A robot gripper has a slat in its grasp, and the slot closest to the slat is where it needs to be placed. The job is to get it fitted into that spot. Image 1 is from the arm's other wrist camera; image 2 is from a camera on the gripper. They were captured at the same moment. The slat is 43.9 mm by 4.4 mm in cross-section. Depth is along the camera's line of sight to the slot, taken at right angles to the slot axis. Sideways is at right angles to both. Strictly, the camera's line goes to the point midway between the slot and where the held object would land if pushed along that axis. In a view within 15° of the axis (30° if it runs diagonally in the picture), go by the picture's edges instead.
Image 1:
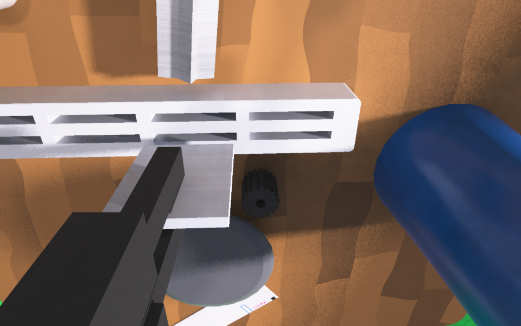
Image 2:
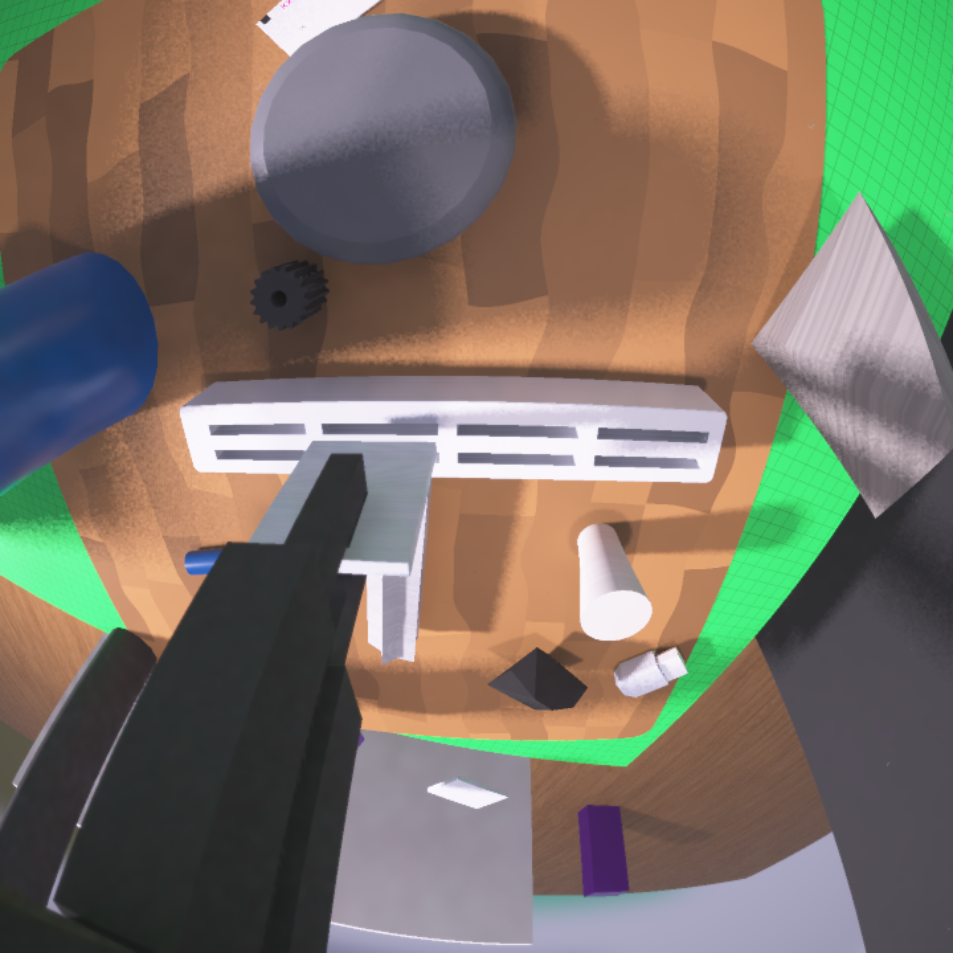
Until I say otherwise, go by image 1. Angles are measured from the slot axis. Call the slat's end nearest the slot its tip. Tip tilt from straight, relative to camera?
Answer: 2° away from the camera.
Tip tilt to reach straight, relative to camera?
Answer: 2° toward the camera.
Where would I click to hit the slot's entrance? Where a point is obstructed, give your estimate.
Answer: (195,137)
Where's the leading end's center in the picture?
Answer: (189,148)
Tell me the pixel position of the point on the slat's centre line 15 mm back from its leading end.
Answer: (184,162)
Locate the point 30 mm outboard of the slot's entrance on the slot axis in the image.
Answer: (186,166)
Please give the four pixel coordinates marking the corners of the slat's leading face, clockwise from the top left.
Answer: (144,145), (233,143), (234,151), (145,153)
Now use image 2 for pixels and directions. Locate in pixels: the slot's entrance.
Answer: (378,429)
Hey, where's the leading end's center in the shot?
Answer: (373,446)
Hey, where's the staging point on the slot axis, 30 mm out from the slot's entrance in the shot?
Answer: (357,469)
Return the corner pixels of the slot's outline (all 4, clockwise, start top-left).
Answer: (321,423), (437,423), (438,435), (322,434)
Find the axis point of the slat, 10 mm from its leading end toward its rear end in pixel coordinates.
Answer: (366,461)
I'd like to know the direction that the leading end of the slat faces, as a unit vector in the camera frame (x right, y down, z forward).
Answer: [0.04, -0.53, 0.84]
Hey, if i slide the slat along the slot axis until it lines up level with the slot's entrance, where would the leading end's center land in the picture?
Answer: (381,430)
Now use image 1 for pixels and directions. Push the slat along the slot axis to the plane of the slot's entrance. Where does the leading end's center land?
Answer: (193,136)
